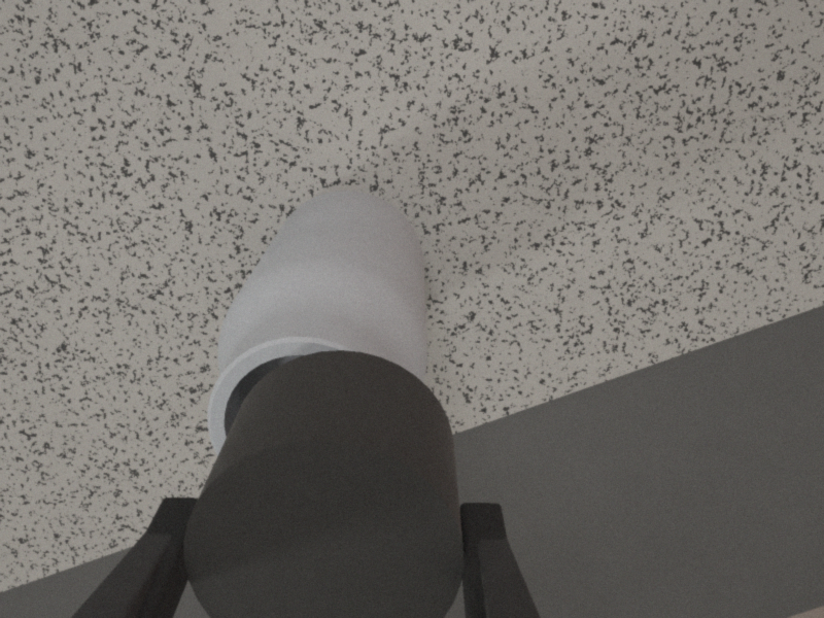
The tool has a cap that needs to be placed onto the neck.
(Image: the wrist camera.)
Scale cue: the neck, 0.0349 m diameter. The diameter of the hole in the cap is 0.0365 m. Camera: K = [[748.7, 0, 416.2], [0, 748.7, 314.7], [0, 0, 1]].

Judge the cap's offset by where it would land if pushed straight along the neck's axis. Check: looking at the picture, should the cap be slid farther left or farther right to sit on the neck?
Farther left

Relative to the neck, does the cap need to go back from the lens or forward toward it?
Forward toward the lens, 1.2 mm.

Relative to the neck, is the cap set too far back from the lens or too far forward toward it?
Too far back from the lens, 1.2 mm.

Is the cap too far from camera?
Yes
